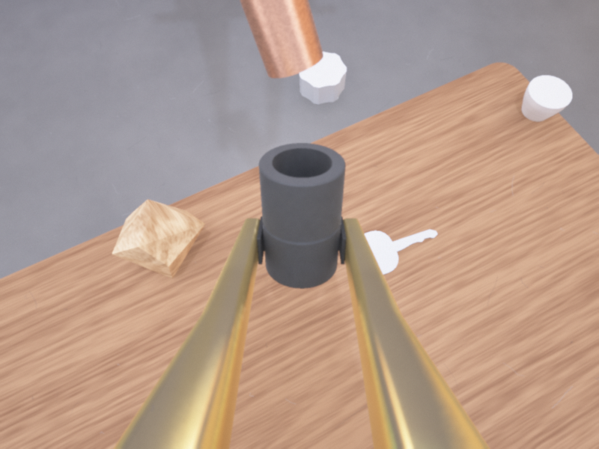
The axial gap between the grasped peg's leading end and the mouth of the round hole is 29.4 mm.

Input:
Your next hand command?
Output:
Tilt the grasped peg's rear end 18° to the right, pivoting on its tip. Move the grasped peg 2.0 mm to the right. Then slide it straight in.
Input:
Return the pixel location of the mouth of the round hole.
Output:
[302, 162]
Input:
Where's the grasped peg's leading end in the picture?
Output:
[295, 64]
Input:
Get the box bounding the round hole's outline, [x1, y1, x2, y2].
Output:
[272, 148, 332, 177]
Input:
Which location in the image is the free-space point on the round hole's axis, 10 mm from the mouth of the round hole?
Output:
[302, 132]
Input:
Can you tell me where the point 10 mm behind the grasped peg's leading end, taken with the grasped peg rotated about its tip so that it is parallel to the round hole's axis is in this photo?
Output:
[295, 23]
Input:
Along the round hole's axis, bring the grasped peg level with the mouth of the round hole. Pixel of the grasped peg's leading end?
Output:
[295, 162]
